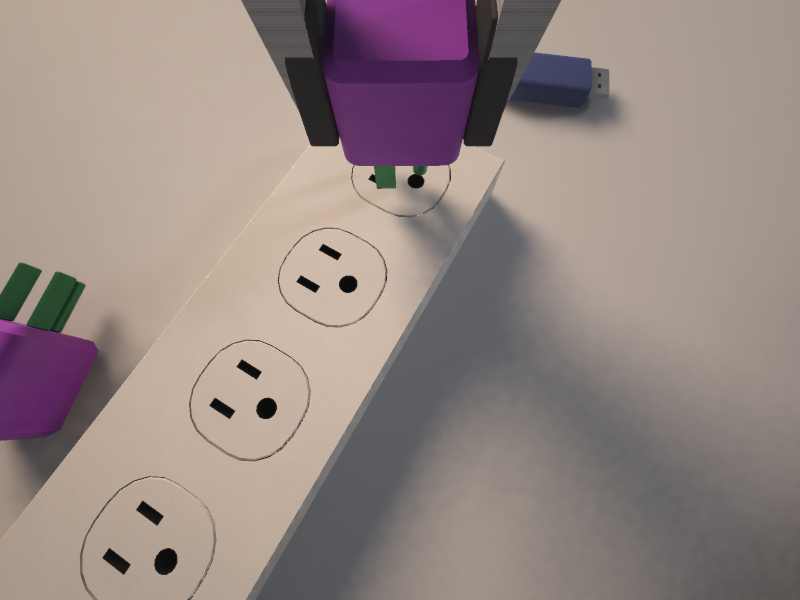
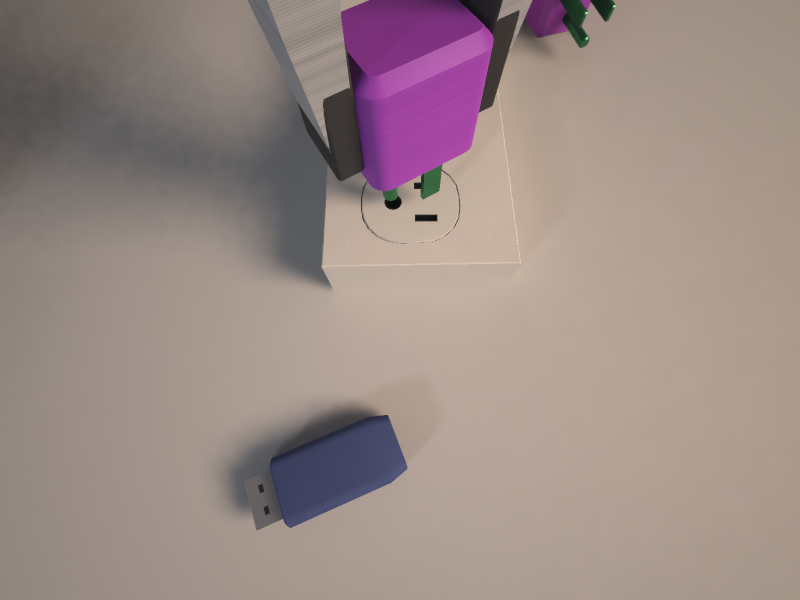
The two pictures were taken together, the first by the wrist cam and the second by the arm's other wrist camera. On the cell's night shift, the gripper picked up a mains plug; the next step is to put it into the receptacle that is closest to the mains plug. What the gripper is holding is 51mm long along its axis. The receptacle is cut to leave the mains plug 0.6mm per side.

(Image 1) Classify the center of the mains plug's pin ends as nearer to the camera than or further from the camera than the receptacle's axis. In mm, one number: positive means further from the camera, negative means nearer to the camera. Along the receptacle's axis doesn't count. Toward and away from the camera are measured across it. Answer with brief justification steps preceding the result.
Image 1: tip at (402, 170), receptacle at (401, 173)
Image 2: tip at (406, 187), receptacle at (410, 201)
Let g be the gap along the axis, d the offset away from image 1's camera, and s the offset to the right in image 1
s ≈ 0.3 mm
In image 1 it looks 1.2 mm out along the axis: 0.58 g + 0.81 d = 1.2
In image 2 it looks 4.4 mm out along the axis: 0.55 g - 0.7 d - 0.45 s = 4.4
Solving: g = 5.3 mm, d = -2.3 mm
Answer: -2.3
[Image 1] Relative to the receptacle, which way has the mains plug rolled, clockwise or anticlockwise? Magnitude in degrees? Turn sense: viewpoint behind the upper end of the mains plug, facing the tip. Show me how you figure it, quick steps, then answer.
Across its tip, its midline runs from (377, 170) to (426, 170)
Matched to the receptacle, that would run from (380, 159) to (423, 181)
So it's rolled about 30° anticlockwise
Answer: 30 degrees anticlockwise
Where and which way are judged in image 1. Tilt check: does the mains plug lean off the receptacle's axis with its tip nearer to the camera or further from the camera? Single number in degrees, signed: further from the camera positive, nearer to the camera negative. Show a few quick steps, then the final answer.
If it were straight, the mains plug would be seen about 36° from end-on
It's seen about 34° from end-on
Its upper end leans 36 - 34 = 2° nearer to the camera, so its tip points further from the camera
Answer: 2
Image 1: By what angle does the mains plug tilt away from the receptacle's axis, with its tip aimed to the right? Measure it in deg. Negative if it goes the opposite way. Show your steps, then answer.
Tip at (402, 170)
50 mm back along its center line: (400, 22)
If it were straight, that would be at (402, 14)
The difference has a component of 1.5 px to the left
At about 4.99 px/mm, that's 1.5 / 4.99 = 0.3 mm
Its upper end leans asin(0.3 / 50) = 0° that way
Answer: 0
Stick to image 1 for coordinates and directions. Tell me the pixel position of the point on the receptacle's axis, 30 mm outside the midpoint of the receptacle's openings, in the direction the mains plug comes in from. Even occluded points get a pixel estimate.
(401, 105)
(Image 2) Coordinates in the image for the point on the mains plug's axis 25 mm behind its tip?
(405, 126)
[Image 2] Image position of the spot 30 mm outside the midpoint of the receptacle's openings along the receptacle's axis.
(412, 136)
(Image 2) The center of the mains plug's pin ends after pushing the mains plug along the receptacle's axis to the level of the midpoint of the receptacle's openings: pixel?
(406, 197)
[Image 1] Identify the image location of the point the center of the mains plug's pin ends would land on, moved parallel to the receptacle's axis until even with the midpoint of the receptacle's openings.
(402, 179)
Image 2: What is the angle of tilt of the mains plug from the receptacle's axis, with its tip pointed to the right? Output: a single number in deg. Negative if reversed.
1
